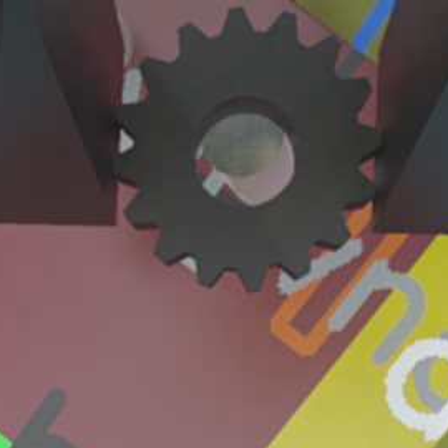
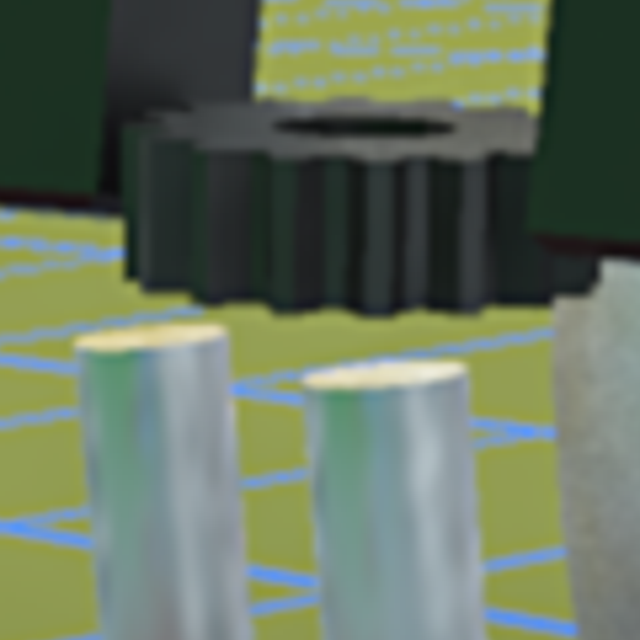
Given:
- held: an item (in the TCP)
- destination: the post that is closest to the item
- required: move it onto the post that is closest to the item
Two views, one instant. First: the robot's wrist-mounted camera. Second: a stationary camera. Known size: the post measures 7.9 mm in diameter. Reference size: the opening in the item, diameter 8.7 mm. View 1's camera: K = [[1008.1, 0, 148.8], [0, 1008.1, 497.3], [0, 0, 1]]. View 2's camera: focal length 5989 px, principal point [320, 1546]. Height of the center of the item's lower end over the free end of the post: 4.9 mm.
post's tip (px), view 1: [241, 133]
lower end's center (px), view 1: [244, 165]
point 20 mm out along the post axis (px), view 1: [215, 84]
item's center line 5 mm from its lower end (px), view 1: [245, 155]
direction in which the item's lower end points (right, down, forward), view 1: [0.09, -0.17, 0.98]
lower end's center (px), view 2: [361, 281]
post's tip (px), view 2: [384, 374]
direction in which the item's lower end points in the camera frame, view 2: [-0.01, 0.93, 0.36]
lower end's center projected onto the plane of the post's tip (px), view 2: [369, 385]
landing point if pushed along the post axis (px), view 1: [249, 172]

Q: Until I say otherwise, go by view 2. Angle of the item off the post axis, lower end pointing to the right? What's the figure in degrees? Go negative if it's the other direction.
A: -5

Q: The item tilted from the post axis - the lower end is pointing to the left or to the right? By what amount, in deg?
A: 5 degrees left

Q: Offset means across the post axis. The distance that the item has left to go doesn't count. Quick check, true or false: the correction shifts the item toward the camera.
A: False

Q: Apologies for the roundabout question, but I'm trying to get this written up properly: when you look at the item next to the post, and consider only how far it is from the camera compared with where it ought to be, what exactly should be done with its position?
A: Move it farther from the camera

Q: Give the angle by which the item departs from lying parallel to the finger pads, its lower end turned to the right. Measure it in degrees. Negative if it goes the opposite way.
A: 0

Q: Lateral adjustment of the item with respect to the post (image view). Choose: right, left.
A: Right

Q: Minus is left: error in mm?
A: -0.7 mm

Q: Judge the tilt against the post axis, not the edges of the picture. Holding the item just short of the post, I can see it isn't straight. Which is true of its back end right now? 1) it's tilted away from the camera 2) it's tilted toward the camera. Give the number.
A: 2

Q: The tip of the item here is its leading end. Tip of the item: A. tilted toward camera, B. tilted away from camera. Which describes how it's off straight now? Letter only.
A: B
